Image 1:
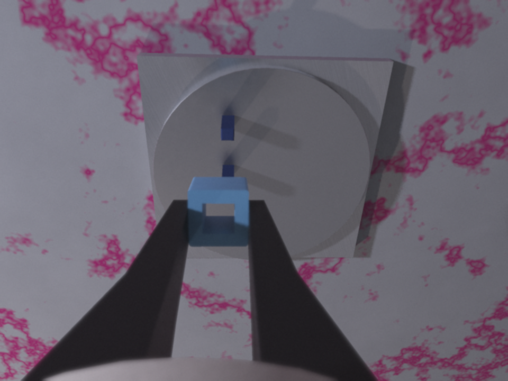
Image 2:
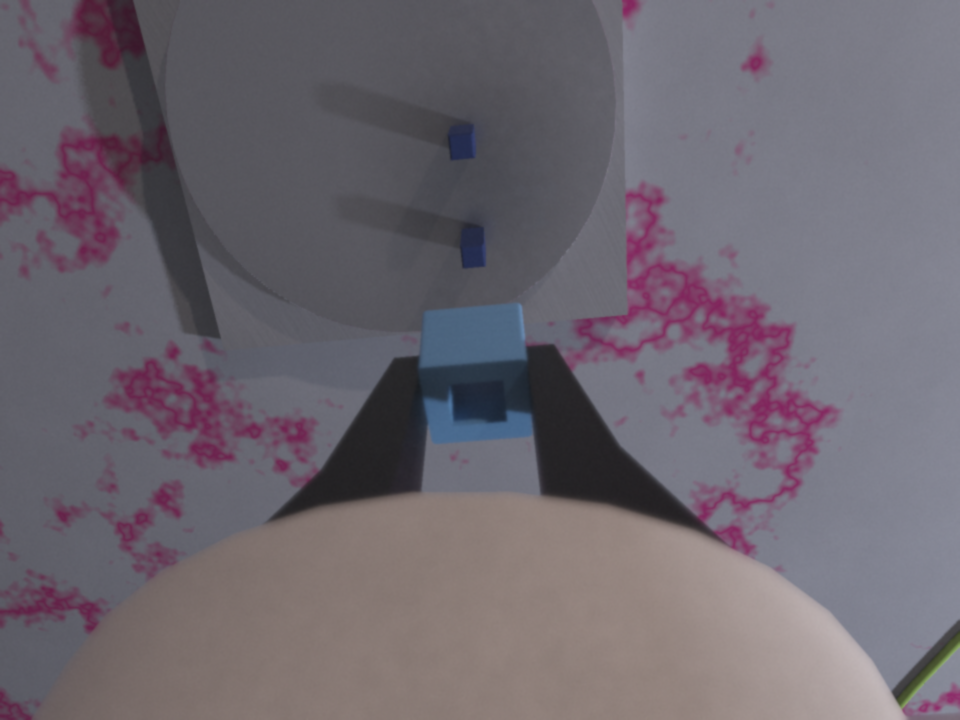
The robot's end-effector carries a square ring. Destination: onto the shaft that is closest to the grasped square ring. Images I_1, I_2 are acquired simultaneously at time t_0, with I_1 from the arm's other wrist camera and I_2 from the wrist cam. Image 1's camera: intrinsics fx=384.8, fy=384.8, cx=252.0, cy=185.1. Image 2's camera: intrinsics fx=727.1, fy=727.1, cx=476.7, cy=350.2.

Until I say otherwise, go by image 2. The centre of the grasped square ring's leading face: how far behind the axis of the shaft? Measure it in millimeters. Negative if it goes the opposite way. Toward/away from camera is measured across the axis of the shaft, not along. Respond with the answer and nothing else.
-0.3
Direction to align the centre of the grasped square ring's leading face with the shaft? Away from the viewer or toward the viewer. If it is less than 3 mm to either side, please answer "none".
none
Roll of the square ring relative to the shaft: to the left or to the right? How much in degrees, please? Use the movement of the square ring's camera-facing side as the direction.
0 degrees
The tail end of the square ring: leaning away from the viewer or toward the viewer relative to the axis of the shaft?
Away
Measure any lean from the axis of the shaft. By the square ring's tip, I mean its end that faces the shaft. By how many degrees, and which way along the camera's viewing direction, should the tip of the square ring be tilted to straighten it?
15° away from the camera
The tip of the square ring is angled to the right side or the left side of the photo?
It is angled to the left side.
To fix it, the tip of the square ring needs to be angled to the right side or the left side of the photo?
It needs to be angled to the right side.
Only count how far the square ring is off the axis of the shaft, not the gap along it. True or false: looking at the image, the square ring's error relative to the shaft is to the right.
True
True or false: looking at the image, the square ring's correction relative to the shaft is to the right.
False
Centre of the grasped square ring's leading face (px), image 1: x=220, y=202
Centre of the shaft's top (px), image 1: x=227, y=134
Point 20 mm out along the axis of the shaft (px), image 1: x=226, y=149
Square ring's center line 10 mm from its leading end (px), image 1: x=219, y=210
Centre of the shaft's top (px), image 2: x=473, y=256
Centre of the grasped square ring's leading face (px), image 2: x=476, y=345
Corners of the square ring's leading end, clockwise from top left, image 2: x=422, y=310, x=521, y=301, x=526, y=377, x=435, y=384
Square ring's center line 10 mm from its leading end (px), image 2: x=476, y=373
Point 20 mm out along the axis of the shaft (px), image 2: x=472, y=276
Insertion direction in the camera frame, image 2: [0.01, -0.40, 0.92]
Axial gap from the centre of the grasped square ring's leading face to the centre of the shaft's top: 71.8 mm
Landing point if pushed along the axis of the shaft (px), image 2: x=478, y=256
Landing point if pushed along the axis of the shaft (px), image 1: x=224, y=134
